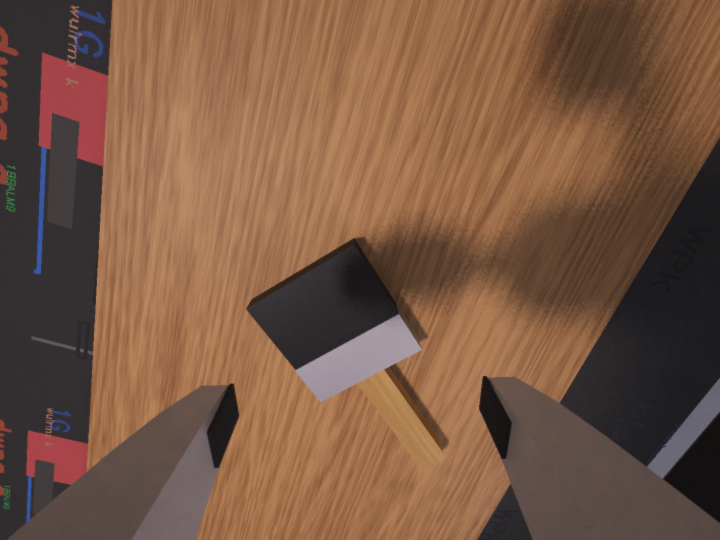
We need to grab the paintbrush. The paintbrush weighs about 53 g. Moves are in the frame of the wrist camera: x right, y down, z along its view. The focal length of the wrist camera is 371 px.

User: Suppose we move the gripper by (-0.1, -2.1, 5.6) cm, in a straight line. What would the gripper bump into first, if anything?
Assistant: Nothing

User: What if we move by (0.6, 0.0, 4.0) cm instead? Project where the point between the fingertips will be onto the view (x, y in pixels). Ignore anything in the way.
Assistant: (374, 362)

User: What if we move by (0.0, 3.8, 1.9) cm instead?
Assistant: (359, 484)

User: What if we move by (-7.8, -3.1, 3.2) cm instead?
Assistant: (159, 289)
